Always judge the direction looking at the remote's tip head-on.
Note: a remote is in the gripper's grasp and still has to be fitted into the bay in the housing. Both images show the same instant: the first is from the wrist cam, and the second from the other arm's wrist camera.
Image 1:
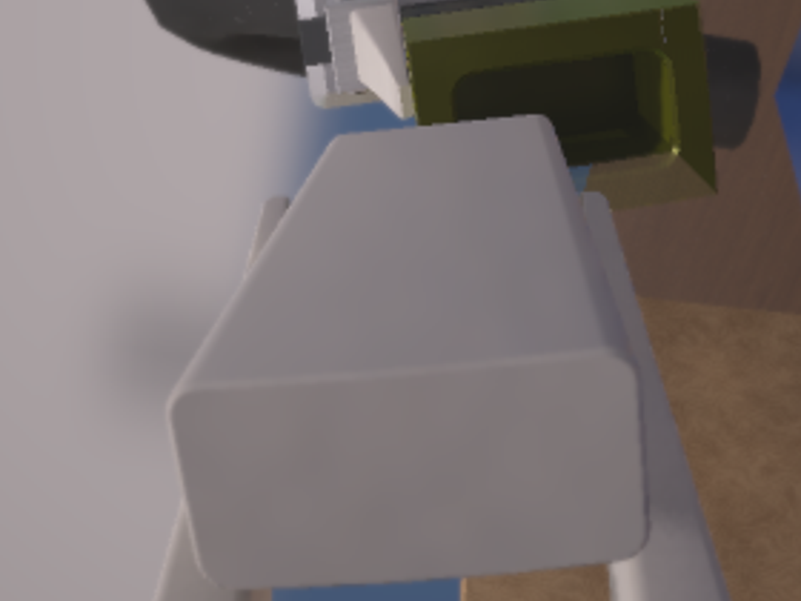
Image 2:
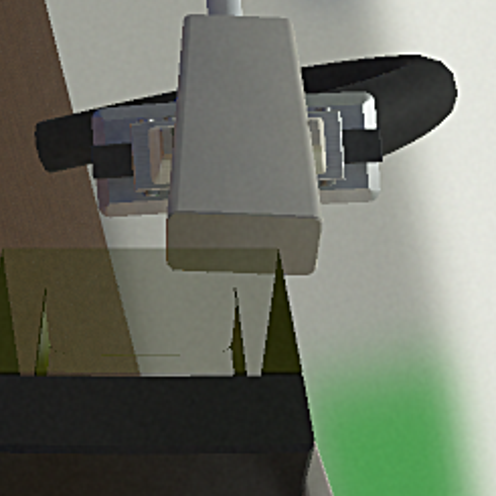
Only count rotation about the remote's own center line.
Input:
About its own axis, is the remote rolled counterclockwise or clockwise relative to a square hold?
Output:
clockwise
